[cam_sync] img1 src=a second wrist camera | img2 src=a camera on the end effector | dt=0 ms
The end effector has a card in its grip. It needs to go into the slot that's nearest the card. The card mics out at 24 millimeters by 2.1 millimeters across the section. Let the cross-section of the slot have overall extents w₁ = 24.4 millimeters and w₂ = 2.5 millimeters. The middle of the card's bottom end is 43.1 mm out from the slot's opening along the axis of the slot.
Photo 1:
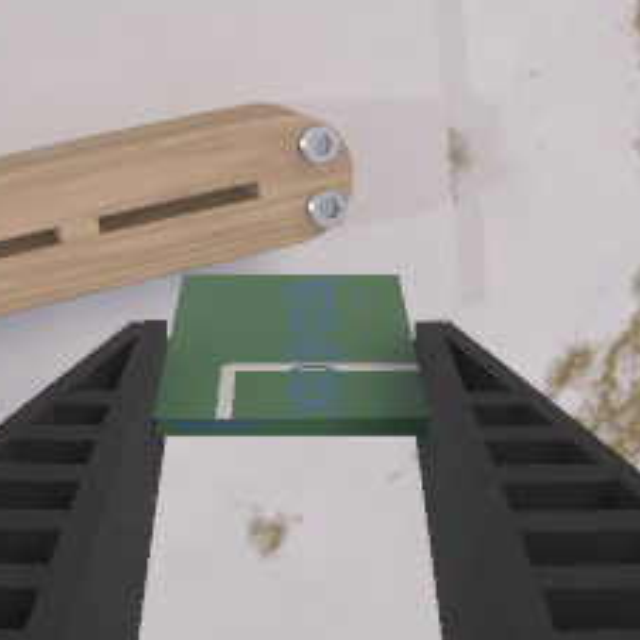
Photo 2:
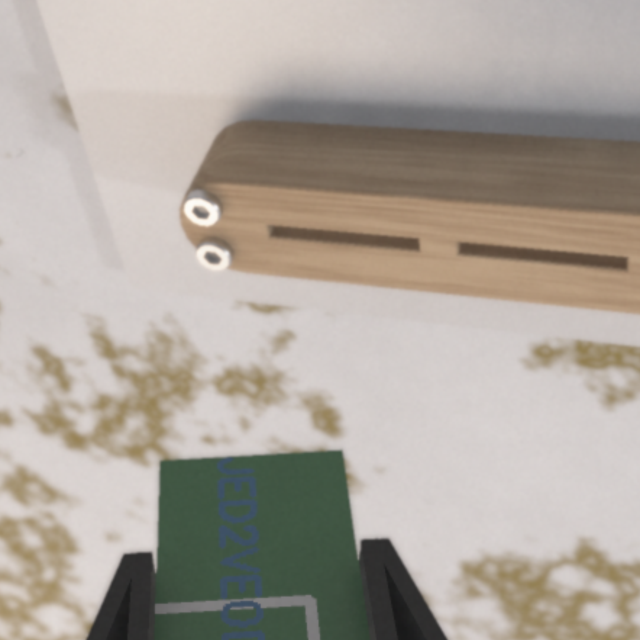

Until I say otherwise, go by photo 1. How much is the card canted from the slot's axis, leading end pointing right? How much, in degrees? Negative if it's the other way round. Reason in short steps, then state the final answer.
Leading end at [291, 282]
30 mm back along its center line: [290, 416]
If it were straight, that would be at [408, 371]
The difference has a component of 108.4 px left
At about 10.48 px/mm, that's 108.4 / 10.48 = 10.3 mm
Its back end leans asin(10.3 / 30) = 20° that way, so its leading end points right
Final answer: 20
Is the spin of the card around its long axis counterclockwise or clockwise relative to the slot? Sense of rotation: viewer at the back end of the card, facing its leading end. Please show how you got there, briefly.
Across its leading end, its midline runs from [184, 282] to [398, 283]
Matched to the slot, that would run from [185, 294] to [398, 271]
So it's rolled about 7° clockwise
Final answer: clockwise
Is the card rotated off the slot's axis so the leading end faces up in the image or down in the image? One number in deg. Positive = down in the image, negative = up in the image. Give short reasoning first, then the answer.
Leading end at [291, 282]
30 mm back along its center line: [290, 416]
If it were straight, that would be at [408, 371]
The difference has a component of 38.5 px down in the image
At about 10.5 px/mm, that's 38.5 / 10.5 = 3.7 mm
Its back end leans asin(3.7 / 30) = 7° that way, so its leading end points up in the image
Final answer: -7
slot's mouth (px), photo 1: [180, 207]
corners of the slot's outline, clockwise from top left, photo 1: [98, 218], [258, 182], [260, 198], [101, 234]
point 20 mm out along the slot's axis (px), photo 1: [220, 238]
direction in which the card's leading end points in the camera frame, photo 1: [0.01, -0.48, 0.88]
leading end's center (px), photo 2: [251, 459]
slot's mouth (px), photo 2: [342, 238]
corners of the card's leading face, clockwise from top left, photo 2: [159, 458], [342, 448], [342, 459], [160, 469]
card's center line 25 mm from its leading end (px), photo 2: [260, 626]
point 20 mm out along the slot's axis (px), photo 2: [307, 331]
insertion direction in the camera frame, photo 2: [0.31, -0.67, 0.68]
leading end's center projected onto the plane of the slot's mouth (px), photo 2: [334, 237]
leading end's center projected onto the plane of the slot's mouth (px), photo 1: [188, 206]
